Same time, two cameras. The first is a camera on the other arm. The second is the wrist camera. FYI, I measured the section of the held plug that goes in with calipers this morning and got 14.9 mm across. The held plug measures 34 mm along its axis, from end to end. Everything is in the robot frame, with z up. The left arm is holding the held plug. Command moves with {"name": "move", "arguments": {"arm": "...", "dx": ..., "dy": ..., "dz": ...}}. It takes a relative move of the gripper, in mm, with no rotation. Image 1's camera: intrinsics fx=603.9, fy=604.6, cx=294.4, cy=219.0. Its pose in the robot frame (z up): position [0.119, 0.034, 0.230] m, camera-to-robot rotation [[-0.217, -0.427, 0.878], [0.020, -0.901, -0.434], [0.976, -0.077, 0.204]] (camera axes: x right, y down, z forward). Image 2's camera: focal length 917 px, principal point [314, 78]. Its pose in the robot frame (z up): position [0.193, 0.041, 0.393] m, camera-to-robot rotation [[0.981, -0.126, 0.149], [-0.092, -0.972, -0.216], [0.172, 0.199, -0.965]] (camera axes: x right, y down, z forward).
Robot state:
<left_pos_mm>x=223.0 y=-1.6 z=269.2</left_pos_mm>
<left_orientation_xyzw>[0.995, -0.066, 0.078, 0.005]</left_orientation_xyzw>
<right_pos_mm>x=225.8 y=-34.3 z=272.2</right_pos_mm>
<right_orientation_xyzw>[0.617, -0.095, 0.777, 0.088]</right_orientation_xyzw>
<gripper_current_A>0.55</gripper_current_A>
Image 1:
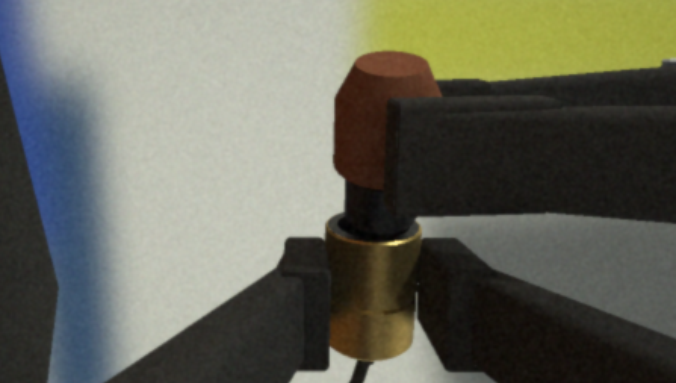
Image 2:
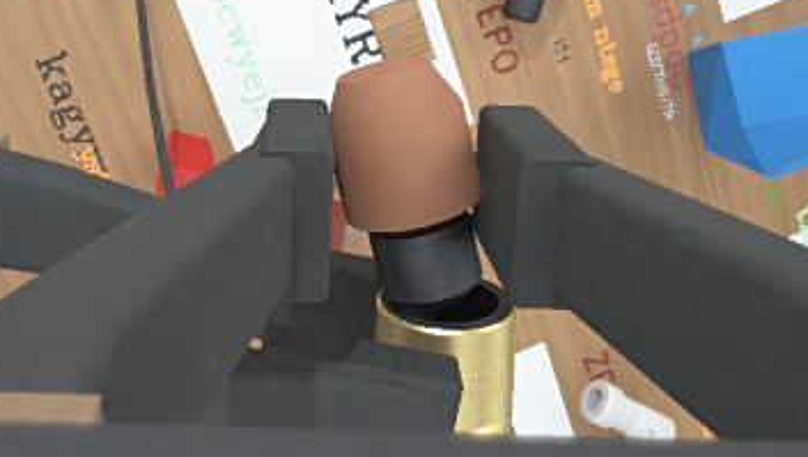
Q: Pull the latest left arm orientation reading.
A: [0.995, -0.066, 0.078, 0.005]

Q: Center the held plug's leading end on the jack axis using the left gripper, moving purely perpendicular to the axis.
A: {"name": "move", "arguments": {"arm": "left", "dx": 1.9, "dy": -0.2, "dz": -0.6}}
